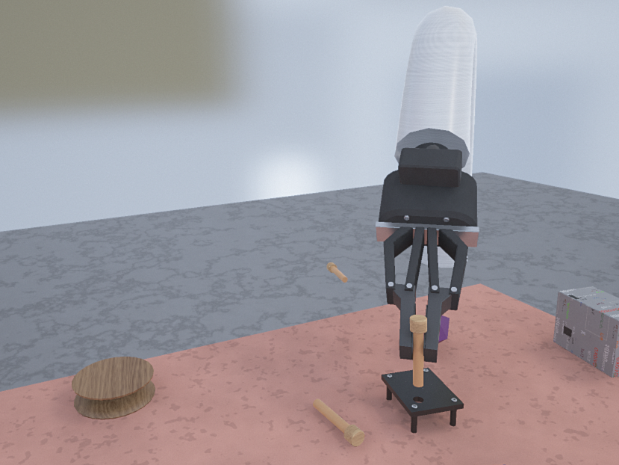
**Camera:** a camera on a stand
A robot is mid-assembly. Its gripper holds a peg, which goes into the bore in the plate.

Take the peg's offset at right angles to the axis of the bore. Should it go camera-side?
No.

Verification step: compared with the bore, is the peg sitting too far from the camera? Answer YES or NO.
NO

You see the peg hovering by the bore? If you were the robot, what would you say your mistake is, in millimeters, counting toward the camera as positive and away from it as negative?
+6 mm

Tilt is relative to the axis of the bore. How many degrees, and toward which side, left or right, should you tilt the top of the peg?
2 degrees, right

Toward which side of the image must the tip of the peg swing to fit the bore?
Left
